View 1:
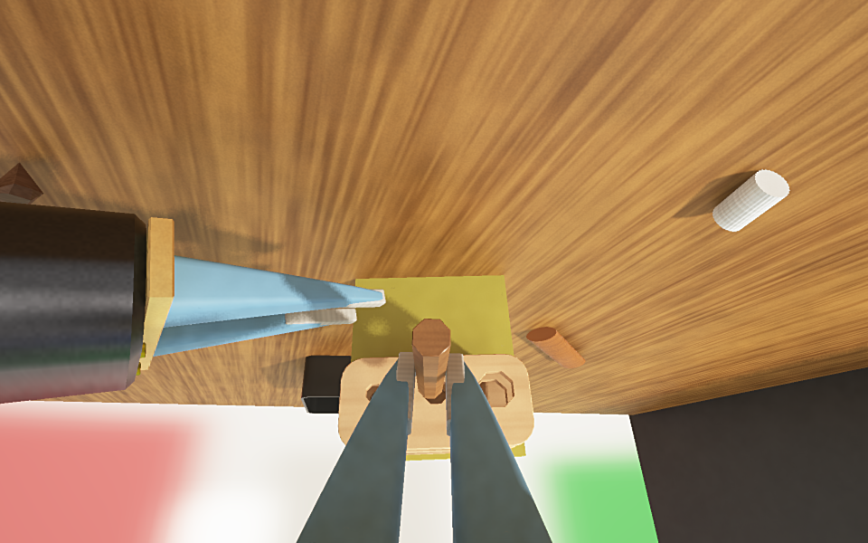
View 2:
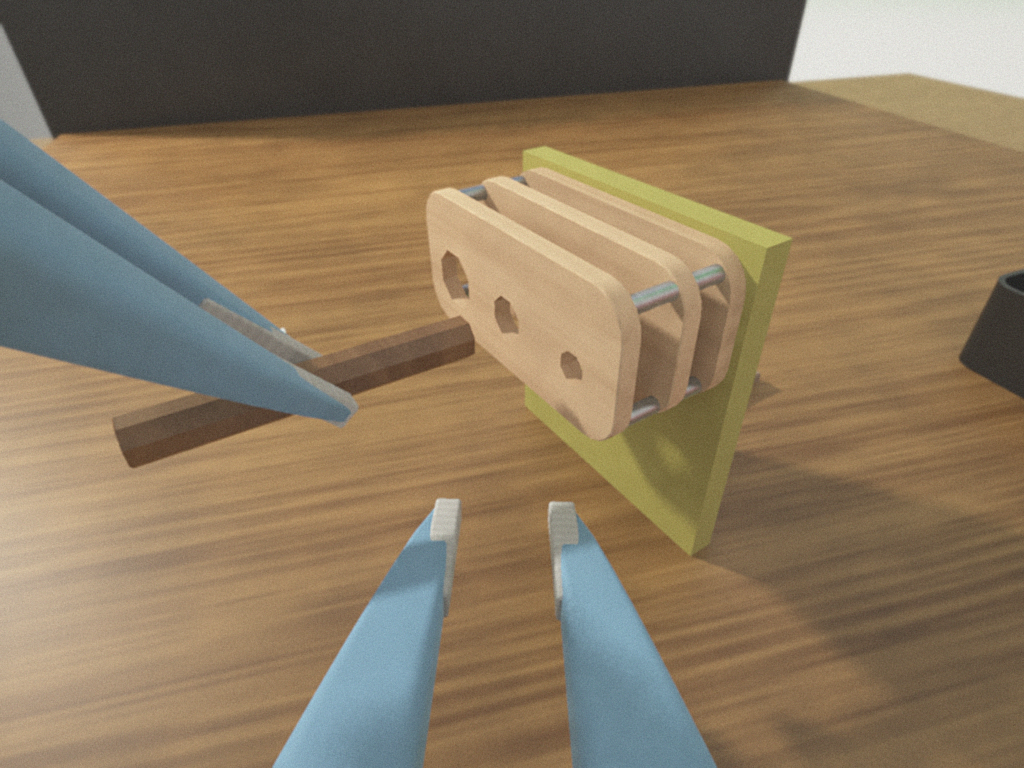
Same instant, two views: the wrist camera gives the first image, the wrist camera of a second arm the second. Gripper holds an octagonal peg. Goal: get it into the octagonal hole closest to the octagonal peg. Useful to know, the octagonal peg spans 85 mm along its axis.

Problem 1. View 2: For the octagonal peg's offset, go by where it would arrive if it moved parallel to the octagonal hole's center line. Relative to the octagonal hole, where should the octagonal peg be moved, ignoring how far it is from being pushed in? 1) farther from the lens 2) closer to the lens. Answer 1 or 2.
1

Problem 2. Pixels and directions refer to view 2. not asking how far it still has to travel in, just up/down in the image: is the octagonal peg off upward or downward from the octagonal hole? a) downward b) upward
a

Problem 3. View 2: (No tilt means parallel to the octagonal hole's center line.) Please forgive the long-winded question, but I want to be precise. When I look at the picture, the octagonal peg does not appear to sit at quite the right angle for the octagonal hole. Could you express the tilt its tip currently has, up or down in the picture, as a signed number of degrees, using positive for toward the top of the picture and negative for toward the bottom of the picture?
-2°

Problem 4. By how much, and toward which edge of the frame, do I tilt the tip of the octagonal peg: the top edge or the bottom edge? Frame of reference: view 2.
2° toward the top edge

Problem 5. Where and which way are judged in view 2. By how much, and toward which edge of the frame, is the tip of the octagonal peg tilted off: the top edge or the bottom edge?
2° toward the bottom edge
